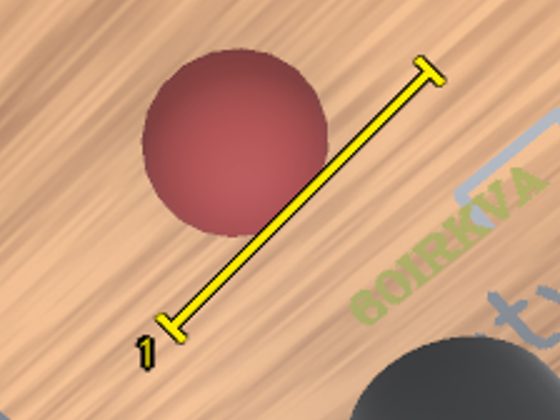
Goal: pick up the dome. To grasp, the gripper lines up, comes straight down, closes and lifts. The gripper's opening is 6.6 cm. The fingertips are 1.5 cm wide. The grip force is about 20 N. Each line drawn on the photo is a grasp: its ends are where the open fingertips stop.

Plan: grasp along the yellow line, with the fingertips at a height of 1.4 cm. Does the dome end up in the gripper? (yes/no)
no
